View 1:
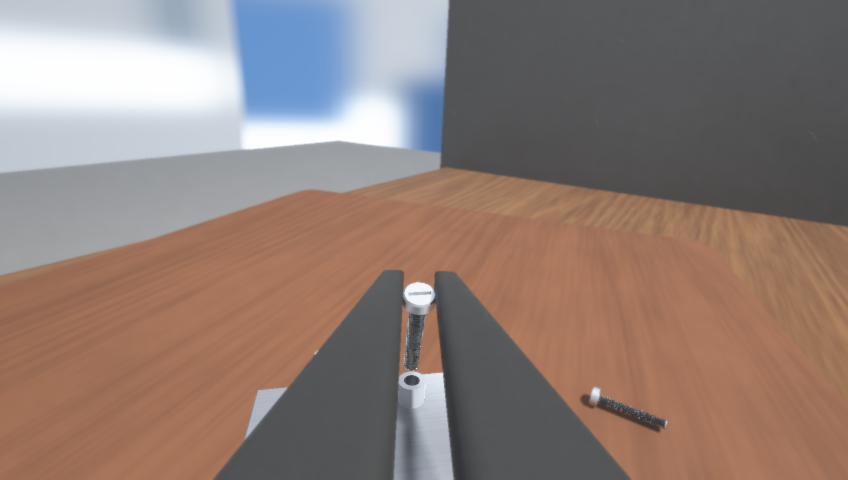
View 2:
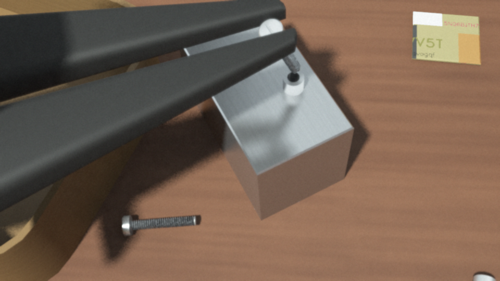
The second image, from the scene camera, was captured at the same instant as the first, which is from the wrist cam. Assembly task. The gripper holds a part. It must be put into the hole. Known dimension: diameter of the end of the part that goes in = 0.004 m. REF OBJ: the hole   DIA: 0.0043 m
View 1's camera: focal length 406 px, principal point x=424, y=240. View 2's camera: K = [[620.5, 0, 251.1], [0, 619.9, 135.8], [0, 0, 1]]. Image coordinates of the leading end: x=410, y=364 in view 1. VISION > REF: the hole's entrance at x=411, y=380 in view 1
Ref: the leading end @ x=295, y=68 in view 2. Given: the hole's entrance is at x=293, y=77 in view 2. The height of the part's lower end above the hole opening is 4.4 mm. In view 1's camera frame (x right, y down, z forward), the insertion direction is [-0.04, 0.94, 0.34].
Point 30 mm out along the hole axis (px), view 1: x=415, y=278
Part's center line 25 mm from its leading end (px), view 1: x=418, y=300
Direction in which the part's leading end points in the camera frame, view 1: [-0.09, 0.77, 0.63]
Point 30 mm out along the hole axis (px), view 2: x=294, y=20
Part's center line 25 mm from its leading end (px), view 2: x=272, y=33
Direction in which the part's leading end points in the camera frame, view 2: [0.34, 0.32, 0.88]
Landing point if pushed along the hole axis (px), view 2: x=295, y=75
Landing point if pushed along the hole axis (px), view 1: x=410, y=378
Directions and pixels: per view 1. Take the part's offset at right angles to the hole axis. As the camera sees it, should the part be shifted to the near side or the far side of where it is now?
the near side
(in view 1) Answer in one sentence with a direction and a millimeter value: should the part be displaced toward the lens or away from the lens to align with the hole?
It should be displaced 0.7 mm toward the lens.
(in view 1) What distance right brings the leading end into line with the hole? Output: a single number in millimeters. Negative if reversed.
0.4
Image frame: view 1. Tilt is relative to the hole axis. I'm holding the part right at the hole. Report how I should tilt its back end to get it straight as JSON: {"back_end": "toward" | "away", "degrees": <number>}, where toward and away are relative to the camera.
{"back_end": "away", "degrees": 19}
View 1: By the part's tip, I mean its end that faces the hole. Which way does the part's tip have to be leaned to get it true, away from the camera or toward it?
Toward
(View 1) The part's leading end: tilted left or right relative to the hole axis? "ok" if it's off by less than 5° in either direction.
ok
